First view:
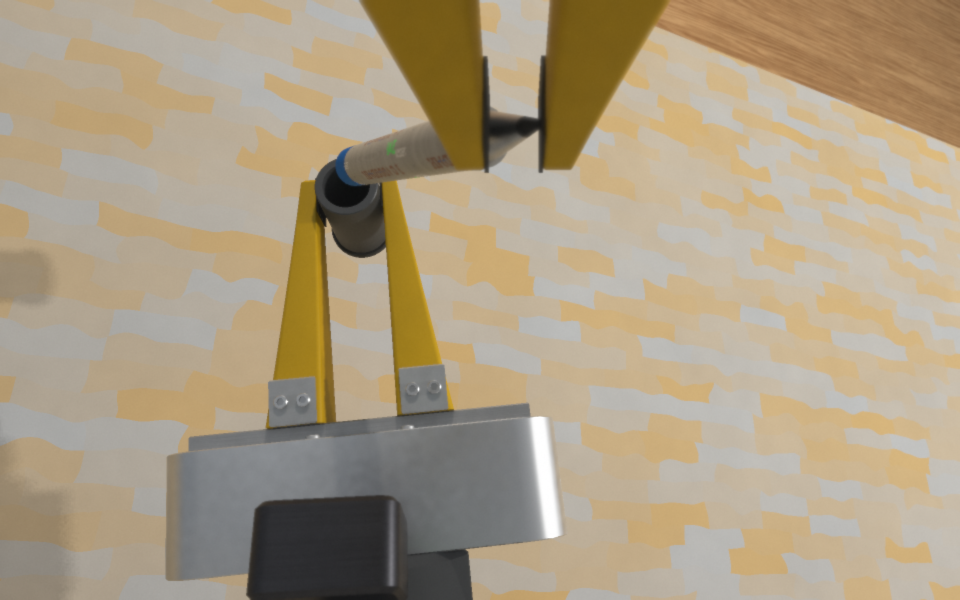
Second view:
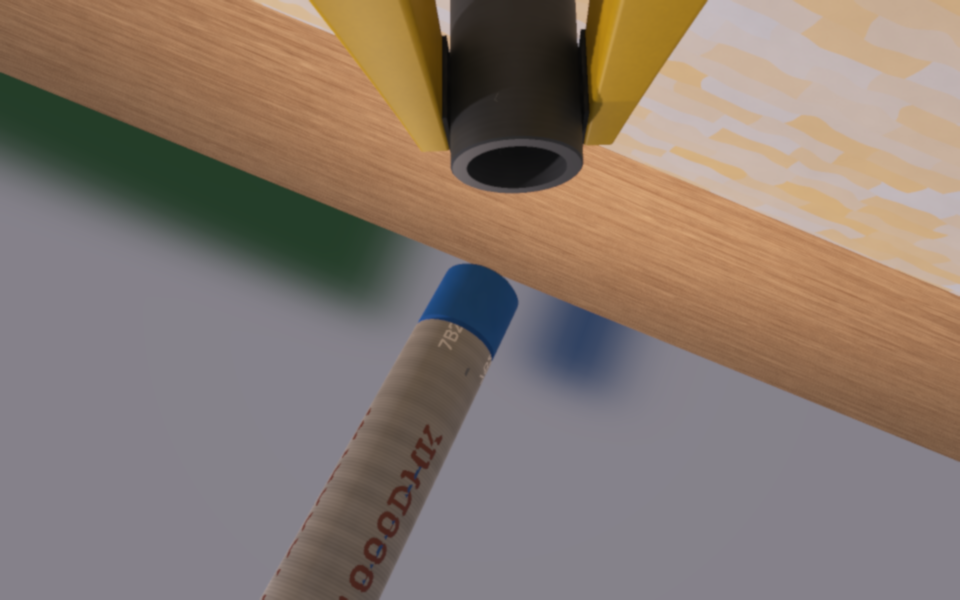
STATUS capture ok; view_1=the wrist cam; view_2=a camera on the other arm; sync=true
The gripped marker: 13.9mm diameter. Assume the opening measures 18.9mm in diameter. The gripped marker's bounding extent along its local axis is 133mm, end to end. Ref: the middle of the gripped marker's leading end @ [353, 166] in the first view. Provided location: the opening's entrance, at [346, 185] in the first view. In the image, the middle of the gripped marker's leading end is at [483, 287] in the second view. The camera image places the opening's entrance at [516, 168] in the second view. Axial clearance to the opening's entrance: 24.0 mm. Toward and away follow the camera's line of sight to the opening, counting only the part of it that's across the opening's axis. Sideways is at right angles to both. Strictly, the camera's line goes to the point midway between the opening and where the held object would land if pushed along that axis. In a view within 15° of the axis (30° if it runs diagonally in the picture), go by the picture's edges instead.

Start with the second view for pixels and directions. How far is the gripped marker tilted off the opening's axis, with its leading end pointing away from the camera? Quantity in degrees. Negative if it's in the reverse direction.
24
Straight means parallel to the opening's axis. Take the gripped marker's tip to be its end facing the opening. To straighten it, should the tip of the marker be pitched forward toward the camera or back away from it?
The tip should be pitched forward toward the camera.
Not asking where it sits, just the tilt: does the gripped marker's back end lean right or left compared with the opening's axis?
Left
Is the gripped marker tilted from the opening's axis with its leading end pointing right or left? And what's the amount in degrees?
Right, 22°
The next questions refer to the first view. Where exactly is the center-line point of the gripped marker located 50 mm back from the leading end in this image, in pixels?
[398, 156]
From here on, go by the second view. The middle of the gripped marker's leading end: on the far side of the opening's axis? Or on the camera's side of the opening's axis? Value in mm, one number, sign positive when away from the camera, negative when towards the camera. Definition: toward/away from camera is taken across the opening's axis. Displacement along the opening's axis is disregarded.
-4.1
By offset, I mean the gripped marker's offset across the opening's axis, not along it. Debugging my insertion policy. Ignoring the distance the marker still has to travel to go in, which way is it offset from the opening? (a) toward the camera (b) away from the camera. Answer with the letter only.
a
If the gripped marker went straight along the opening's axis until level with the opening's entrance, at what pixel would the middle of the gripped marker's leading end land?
[481, 160]
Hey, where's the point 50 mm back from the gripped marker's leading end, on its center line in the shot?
[342, 558]
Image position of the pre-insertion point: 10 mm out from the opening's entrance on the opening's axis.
[518, 218]
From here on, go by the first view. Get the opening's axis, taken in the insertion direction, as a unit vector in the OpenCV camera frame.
[-0.03, 0.26, 0.97]
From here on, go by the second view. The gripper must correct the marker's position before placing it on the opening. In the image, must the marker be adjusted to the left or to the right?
To the right
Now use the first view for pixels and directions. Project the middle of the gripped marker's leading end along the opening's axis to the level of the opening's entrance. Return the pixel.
[362, 193]
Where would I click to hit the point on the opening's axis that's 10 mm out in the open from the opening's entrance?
[341, 174]
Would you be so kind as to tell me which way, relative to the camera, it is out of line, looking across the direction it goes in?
Toward the camera
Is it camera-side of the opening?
Yes.
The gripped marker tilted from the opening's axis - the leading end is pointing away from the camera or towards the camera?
Away
